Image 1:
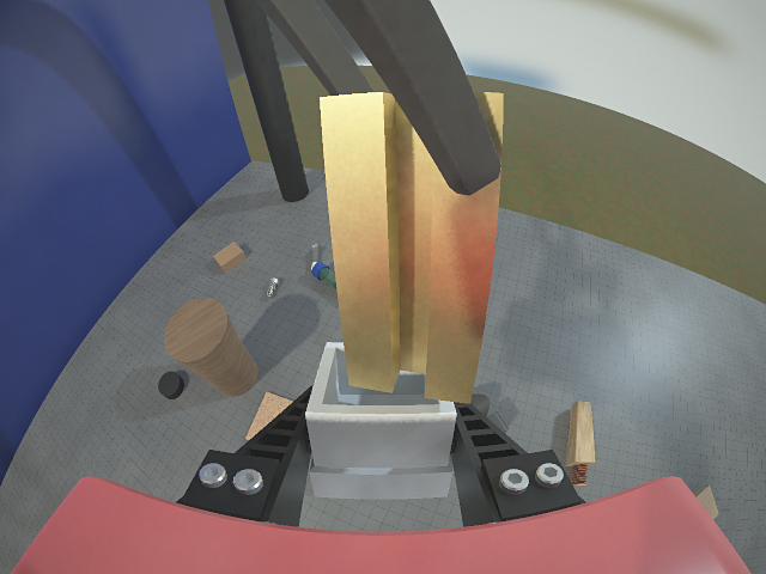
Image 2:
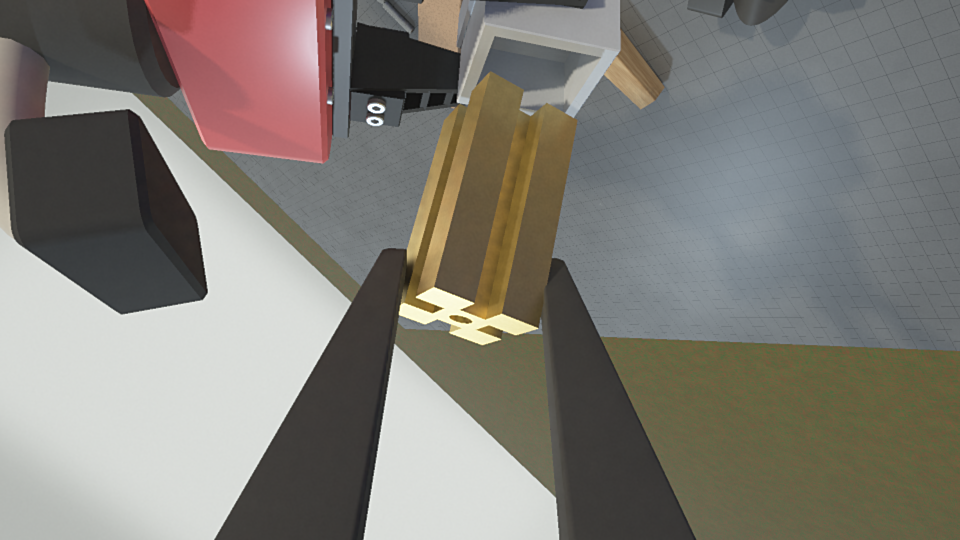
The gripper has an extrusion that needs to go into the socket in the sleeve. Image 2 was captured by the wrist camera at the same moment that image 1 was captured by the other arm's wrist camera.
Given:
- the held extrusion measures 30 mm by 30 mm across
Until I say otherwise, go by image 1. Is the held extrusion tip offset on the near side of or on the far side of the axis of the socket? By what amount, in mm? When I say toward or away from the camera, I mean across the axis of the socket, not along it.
near side, 3 mm
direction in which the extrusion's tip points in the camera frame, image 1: [0.04, 0.88, 0.46]
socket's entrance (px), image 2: [532, 79]
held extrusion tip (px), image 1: [419, 356]
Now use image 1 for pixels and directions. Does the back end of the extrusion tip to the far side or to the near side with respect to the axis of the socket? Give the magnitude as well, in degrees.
near side, 10°
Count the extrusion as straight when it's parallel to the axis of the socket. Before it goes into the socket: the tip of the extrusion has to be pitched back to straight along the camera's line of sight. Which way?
Toward the lens
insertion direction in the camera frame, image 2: [0.06, -0.95, 0.31]
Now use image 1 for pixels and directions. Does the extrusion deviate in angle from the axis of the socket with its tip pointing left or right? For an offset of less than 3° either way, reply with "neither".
neither
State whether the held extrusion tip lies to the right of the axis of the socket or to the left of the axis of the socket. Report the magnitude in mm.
right, 11 mm
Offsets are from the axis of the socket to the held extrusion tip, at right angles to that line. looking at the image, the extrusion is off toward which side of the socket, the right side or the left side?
the right side
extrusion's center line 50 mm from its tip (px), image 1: [422, 167]
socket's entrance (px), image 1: [381, 372]
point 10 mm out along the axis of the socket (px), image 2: [531, 109]
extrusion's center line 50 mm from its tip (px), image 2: [472, 268]
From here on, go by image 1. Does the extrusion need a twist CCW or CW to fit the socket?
It needs a 16° twist CCW.
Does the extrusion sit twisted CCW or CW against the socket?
It sits twisted 16° CW.
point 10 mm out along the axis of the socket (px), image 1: [381, 343]
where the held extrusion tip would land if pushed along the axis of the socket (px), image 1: [417, 380]
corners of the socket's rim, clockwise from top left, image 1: [335, 347], [426, 347], [439, 404], [322, 404]
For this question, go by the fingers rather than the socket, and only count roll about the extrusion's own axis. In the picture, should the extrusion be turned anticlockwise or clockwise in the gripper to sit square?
anticlockwise
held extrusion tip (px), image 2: [508, 120]
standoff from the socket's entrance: 8 mm
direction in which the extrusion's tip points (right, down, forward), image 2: [0.21, -0.90, 0.37]
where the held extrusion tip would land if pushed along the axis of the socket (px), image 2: [509, 96]
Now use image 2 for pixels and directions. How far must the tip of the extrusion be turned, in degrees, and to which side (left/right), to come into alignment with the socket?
9 degrees, left
